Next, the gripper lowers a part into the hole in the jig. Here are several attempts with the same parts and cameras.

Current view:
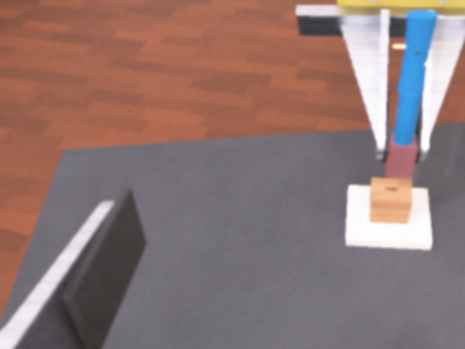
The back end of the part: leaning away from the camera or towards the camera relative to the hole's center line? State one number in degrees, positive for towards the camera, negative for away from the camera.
-0.7
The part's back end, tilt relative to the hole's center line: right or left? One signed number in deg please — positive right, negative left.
0.0

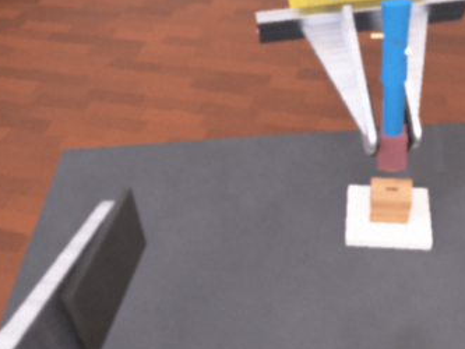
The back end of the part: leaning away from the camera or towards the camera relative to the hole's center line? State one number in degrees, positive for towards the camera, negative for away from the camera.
-0.5
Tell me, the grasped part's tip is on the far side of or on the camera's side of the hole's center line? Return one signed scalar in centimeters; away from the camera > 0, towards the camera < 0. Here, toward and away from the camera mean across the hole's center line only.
0.19
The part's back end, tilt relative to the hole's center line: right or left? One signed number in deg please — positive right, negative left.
-4.2

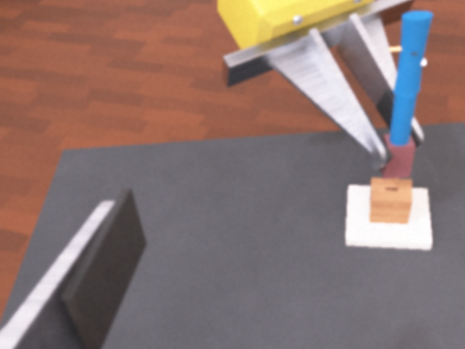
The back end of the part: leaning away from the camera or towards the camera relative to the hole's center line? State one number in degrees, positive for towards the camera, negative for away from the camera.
0.0
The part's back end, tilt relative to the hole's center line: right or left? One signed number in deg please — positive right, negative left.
0.0

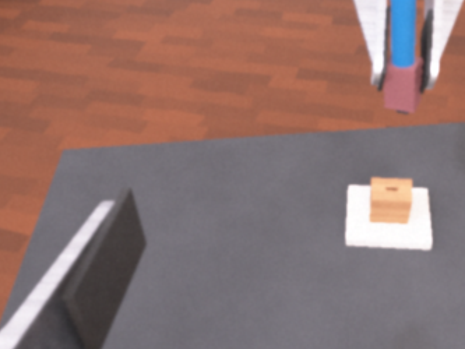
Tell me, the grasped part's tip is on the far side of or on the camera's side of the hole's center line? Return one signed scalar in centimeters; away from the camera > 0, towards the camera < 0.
0.13
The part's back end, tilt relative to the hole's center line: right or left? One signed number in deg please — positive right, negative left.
-6.1

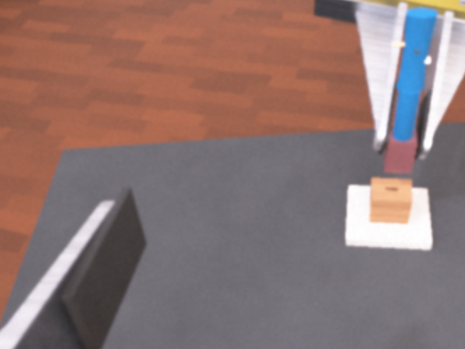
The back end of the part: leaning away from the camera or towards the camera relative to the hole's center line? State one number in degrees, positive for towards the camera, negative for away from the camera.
3.1
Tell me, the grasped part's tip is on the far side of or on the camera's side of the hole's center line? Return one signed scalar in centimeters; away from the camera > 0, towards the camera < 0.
0.19

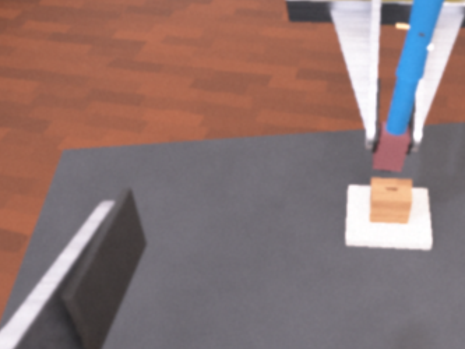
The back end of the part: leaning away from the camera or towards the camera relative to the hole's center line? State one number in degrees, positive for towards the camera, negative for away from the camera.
-3.0
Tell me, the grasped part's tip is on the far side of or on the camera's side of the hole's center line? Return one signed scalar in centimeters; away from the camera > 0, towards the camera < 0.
-0.43
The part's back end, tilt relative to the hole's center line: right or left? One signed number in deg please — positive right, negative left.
5.3

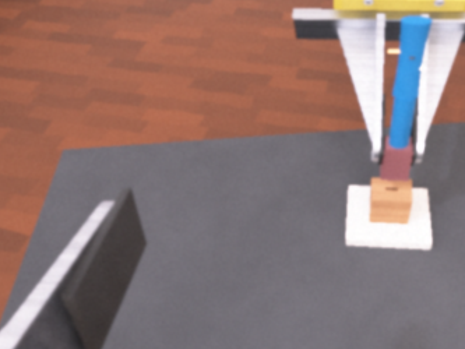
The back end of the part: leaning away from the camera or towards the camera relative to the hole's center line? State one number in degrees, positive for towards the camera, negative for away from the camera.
0.0
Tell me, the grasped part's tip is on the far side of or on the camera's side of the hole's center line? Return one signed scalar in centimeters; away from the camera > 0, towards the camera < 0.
0.00
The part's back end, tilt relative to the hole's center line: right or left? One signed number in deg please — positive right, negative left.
0.0

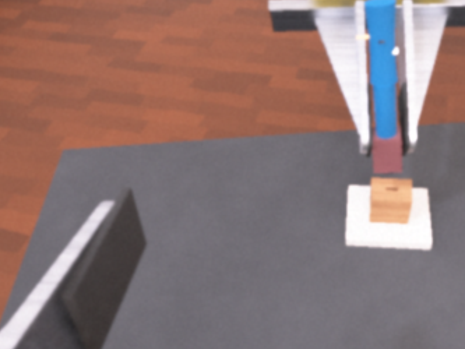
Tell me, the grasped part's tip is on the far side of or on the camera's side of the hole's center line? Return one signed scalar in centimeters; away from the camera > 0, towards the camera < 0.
-0.34
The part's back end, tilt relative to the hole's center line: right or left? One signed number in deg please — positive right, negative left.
-7.1
